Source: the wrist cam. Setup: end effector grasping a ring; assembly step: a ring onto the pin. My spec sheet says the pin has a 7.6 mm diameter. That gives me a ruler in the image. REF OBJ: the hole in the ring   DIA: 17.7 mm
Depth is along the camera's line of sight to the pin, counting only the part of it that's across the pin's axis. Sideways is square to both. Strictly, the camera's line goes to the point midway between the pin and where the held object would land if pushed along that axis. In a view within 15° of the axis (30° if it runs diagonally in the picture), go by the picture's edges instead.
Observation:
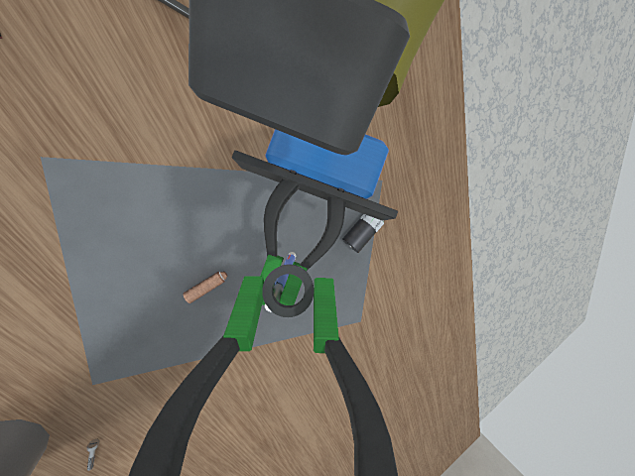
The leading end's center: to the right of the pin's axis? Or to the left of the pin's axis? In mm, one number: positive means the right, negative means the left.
6.5
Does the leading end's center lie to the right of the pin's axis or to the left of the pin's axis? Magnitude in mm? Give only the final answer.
6.5 mm right
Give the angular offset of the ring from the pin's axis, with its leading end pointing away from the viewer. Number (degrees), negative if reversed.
15
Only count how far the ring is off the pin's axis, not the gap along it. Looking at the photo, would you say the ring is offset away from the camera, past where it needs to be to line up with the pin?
No
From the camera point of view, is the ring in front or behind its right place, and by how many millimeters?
In front, 22.6 mm
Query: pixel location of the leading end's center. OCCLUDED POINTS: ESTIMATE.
[289, 289]
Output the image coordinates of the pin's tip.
[270, 306]
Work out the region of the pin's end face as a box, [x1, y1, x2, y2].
[265, 300, 276, 311]
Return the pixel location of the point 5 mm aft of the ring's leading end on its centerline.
[288, 290]
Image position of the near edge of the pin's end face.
[272, 301]
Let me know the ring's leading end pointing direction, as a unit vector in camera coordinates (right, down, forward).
[-0.03, 0.09, 1.00]
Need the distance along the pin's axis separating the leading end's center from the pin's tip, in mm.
14.7
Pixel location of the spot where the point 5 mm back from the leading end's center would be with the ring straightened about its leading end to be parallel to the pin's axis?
[287, 293]
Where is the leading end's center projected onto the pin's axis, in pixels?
[265, 319]
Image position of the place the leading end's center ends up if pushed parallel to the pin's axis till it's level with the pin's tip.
[292, 278]
